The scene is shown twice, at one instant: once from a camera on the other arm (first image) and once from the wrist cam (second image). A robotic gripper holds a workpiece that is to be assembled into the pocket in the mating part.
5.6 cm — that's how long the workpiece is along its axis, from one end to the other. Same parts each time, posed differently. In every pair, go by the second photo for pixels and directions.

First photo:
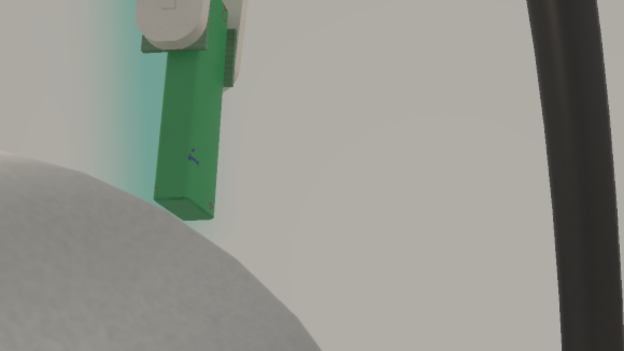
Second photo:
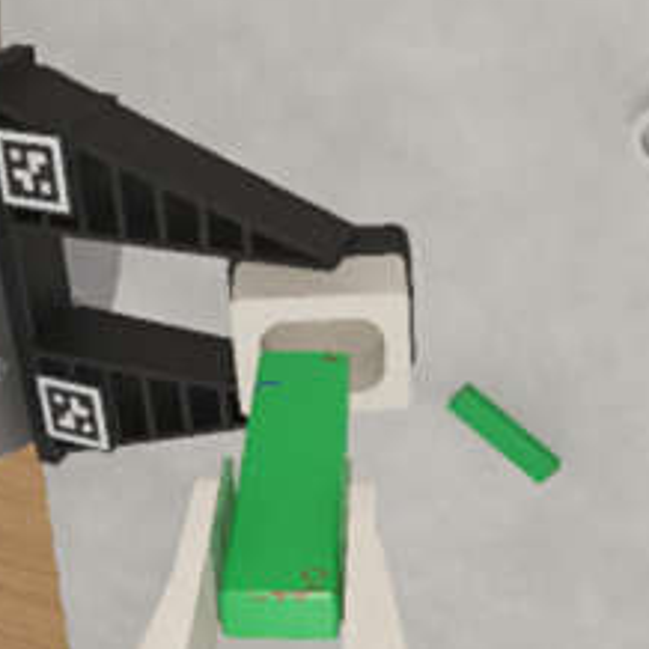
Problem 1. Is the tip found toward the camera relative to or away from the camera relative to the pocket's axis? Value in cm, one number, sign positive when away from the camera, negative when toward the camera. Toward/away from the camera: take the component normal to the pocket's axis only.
-1.28

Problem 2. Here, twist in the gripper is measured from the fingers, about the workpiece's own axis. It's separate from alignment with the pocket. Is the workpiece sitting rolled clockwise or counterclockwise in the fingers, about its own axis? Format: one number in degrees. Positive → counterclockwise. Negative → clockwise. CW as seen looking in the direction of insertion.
0

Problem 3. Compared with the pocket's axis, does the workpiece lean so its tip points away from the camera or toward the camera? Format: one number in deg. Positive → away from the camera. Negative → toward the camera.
1

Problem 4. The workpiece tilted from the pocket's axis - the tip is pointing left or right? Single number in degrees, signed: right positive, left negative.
3
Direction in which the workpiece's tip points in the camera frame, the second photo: [0.00, -0.38, 0.93]

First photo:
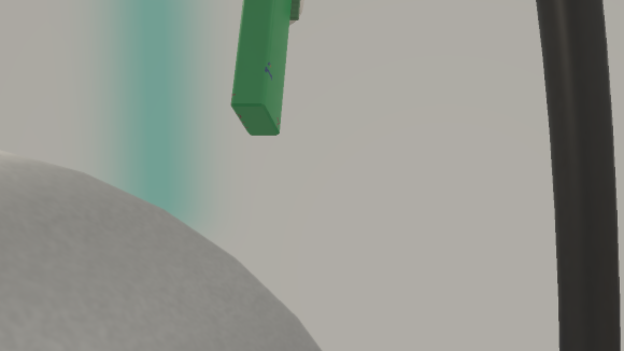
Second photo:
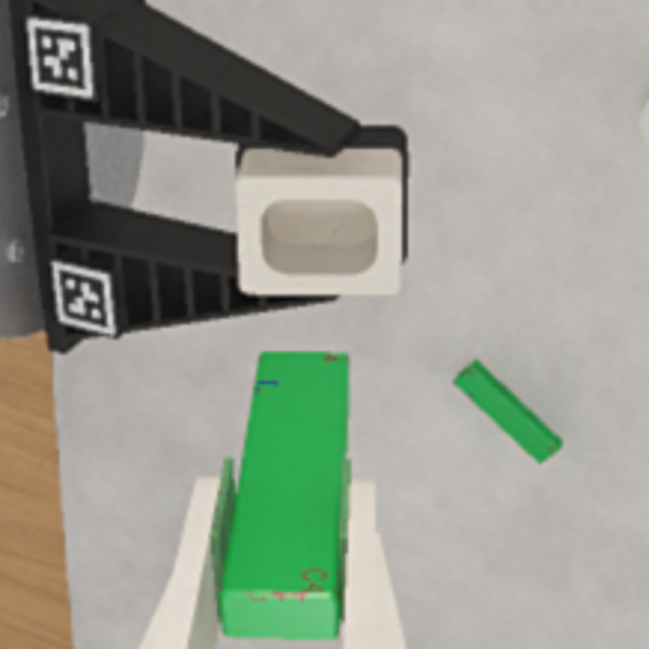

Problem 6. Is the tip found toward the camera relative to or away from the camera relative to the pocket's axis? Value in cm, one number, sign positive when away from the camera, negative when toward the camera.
0.00

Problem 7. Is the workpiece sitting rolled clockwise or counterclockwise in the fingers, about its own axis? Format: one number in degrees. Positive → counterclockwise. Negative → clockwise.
0

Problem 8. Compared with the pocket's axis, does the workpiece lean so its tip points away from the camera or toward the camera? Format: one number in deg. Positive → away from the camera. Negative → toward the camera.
0

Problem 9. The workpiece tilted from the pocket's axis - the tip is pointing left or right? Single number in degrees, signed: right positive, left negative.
0
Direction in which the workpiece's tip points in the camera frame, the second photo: [0.00, -0.38, 0.93]

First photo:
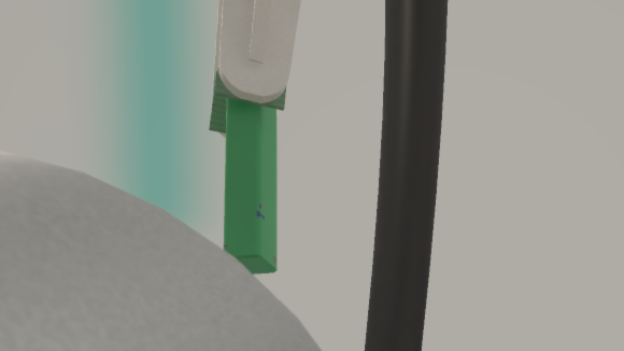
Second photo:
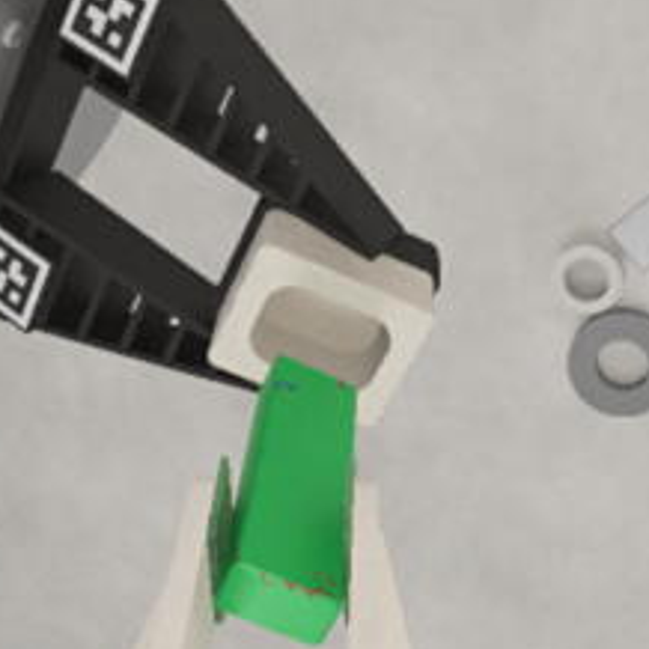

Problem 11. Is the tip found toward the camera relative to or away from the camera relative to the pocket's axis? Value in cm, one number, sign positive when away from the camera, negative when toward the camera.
0.21

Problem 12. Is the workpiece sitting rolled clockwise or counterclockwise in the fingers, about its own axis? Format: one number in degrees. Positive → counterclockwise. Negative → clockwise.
-26

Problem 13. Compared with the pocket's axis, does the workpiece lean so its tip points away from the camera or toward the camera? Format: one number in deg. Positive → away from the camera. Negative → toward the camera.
5

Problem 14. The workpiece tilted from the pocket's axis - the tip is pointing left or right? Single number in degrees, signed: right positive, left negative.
1
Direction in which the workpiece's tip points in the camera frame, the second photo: [0.02, -0.30, 0.95]

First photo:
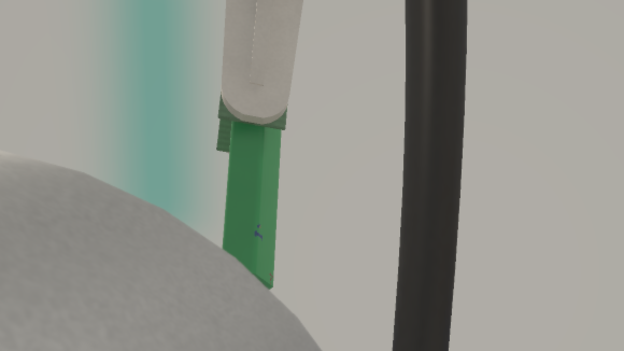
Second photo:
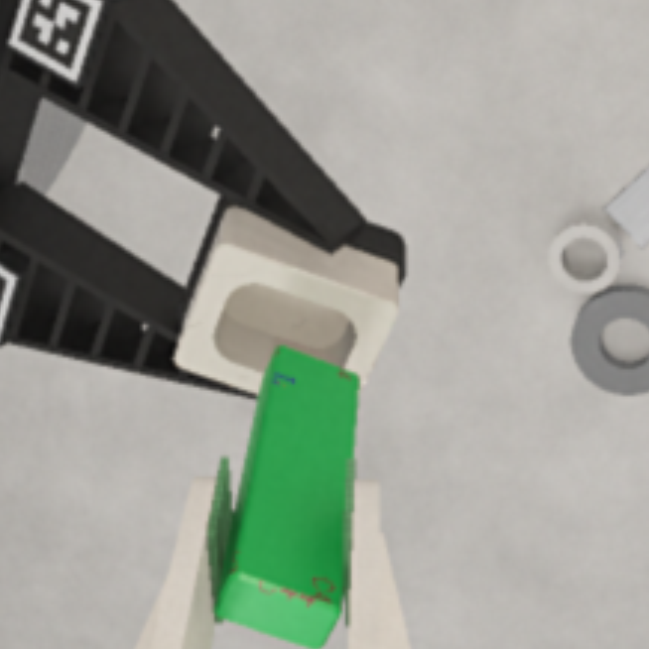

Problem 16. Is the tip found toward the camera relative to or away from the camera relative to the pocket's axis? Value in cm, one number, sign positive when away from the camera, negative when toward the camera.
0.13

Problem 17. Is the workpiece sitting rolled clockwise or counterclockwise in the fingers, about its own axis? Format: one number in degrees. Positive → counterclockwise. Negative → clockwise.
-23

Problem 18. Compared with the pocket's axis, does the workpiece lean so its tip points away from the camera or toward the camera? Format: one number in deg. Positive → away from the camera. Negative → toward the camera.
2

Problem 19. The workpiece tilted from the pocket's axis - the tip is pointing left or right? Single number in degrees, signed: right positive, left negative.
2
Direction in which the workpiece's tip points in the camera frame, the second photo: [0.02, -0.35, 0.94]
